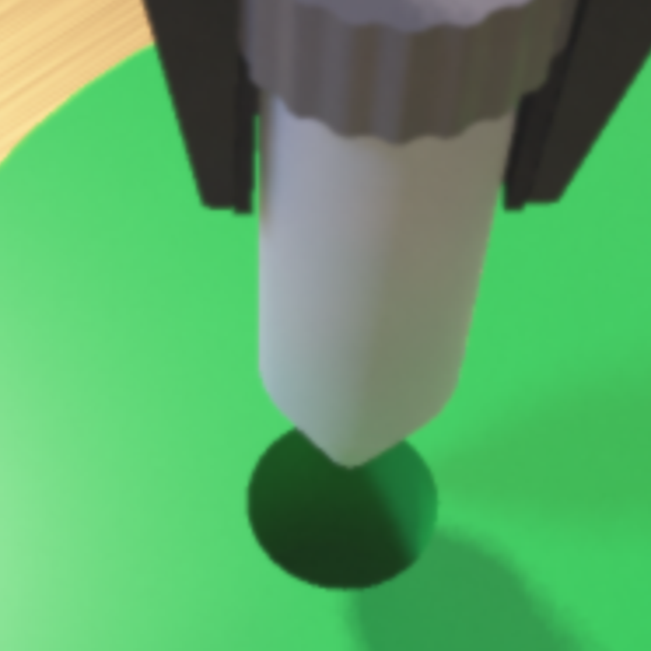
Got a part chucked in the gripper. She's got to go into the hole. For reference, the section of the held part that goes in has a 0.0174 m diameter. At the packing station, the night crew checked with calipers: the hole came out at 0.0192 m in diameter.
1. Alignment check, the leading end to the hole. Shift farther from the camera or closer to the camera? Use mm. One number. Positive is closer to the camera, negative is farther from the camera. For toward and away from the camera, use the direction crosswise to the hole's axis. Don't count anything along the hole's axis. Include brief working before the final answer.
Leading end at (350, 445), hole at (342, 502)
Gap along the axis ≈ 9.6 mm
Pushed straight in, it lands at (342, 494)
Its miss has a component of 8.2 px farther from the camera
Scale that way ≈ 9.05 px/mm
Offset = 8.2 / 9.05 = 0.9 mm
Answer: 0.9
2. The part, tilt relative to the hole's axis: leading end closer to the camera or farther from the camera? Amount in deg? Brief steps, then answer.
Leading end at (350, 445)
50 mm back along its center line: (390, 69)
If it were straight, that would be at (414, 68)
The difference has a component of 4.1 px closer to the camera
At about 12.57 px/mm, that's 4.1 / 12.57 = 0.3 mm
Its upper end leans asin(0.3 / 50) = 0° that way
Answer: 0°
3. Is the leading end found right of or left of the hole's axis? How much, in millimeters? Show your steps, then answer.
Leading end at (350, 445), hole at (342, 502)
Gap along the axis ≈ 9.6 mm
Pushed straight in, it lands at (342, 494)
Its miss has a component of 1.5 px left
Scale that way ≈ 10.04 px/mm
Offset = 1.5 / 10.04 = 0.1 mm
Answer: Left, 0.1 mm
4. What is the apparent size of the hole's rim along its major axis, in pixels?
192 px
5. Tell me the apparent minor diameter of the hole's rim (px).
172 px
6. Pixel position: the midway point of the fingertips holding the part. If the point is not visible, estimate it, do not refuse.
(375, 170)
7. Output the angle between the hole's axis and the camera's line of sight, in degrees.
28°
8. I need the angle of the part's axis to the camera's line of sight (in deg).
29°
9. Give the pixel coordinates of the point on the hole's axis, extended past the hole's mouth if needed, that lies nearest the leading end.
(350, 454)
